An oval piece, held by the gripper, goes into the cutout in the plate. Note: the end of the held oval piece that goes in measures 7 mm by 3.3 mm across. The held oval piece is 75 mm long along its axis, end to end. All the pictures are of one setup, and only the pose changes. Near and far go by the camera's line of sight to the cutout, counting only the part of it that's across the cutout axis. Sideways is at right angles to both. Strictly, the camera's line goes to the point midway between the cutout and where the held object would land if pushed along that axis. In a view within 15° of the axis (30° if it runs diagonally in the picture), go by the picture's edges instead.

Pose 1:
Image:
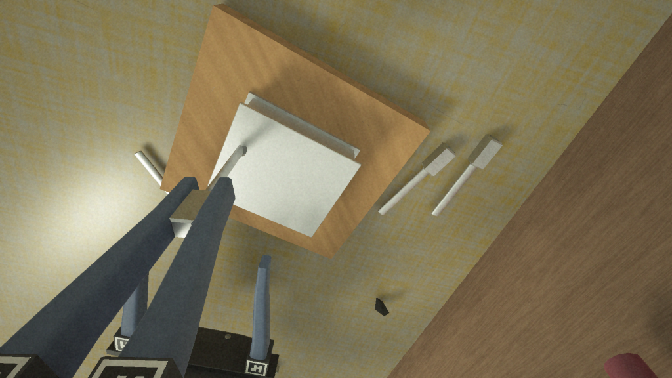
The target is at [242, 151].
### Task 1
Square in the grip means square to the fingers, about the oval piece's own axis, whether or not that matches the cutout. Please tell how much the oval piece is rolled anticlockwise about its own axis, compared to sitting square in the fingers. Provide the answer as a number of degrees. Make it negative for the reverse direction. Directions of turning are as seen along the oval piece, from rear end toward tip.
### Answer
-4.0
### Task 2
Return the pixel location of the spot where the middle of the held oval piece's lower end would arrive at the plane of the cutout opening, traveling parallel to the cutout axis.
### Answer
[241, 148]

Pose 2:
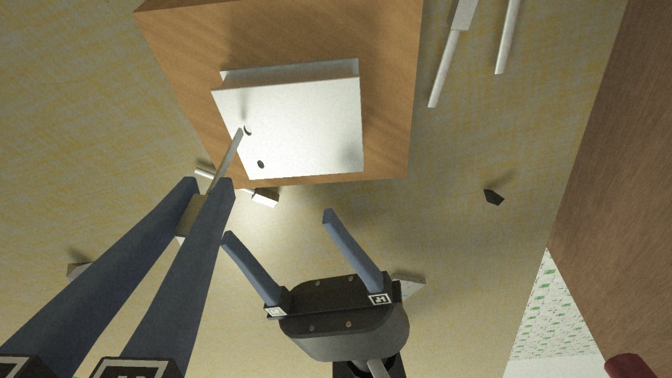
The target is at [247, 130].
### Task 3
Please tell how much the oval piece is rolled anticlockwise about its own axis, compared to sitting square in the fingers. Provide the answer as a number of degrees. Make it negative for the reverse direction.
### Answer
-4.5
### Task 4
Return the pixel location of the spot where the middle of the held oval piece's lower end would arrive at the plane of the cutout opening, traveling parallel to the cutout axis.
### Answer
[242, 126]

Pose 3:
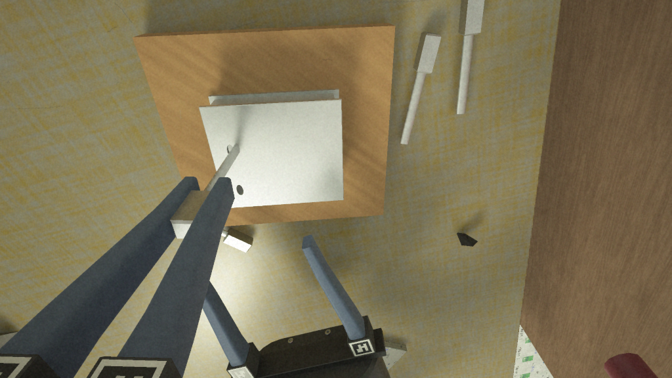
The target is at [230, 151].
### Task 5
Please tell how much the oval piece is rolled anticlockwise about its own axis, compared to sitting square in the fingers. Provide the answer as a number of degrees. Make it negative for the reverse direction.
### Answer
-0.8
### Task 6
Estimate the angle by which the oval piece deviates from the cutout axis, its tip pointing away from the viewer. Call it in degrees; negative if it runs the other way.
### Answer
-3.5
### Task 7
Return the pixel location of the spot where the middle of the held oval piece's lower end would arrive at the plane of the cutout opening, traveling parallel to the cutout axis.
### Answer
[237, 148]

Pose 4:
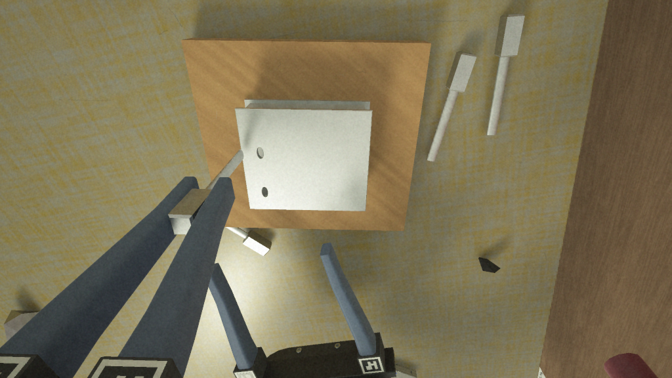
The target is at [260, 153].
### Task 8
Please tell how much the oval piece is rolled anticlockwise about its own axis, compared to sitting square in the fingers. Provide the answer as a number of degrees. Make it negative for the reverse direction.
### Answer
0.0
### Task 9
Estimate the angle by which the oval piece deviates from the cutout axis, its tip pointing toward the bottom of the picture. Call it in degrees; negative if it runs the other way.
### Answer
1.3
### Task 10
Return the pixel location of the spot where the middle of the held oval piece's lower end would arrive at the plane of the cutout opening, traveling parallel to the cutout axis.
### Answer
[243, 151]
